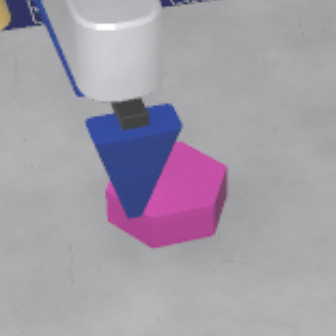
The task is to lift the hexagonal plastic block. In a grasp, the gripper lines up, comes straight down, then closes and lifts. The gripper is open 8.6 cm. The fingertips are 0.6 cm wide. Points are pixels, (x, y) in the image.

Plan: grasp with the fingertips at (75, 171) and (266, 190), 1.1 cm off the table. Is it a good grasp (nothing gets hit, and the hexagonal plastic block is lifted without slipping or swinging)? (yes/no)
yes
